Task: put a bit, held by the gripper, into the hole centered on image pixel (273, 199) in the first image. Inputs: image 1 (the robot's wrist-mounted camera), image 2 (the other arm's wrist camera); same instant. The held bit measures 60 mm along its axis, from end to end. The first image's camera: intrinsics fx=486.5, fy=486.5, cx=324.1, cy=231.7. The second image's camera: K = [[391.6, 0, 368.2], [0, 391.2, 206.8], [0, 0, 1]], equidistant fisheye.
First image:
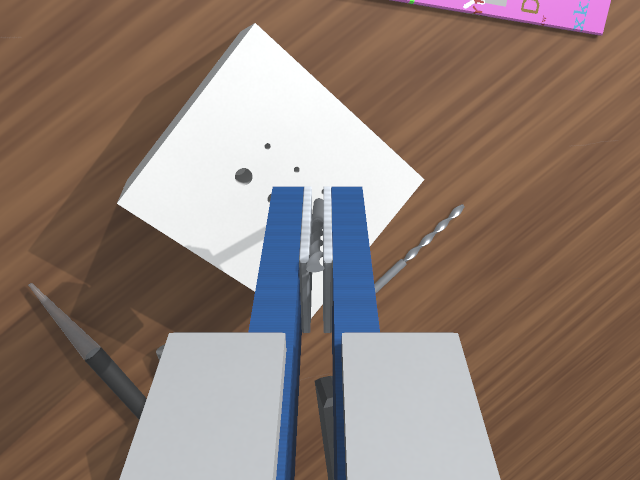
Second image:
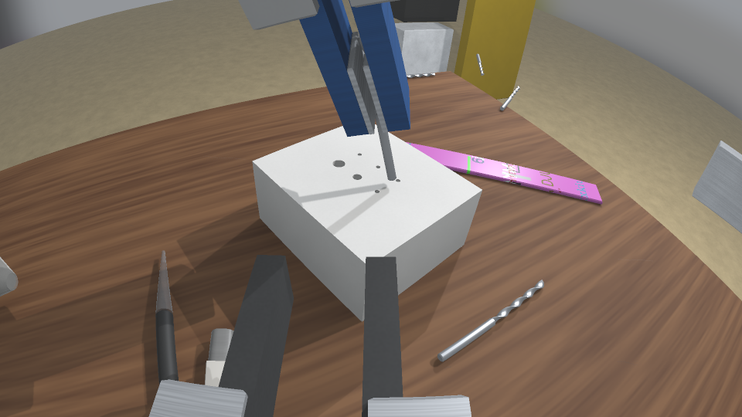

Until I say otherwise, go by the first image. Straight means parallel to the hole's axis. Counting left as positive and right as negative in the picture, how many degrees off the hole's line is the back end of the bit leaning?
16°
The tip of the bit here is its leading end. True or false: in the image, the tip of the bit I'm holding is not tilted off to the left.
True
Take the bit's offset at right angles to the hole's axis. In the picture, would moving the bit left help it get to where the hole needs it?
Yes
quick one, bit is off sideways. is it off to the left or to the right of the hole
to the right
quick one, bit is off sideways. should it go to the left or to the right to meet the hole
to the left
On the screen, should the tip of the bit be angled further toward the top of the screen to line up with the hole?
Yes
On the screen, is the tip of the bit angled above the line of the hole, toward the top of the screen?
No
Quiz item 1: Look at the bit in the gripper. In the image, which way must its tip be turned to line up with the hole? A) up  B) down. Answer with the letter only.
A
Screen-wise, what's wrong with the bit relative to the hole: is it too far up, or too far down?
It's too far down on the screen.
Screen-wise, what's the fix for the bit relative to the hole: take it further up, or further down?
Take it further up on the screen.
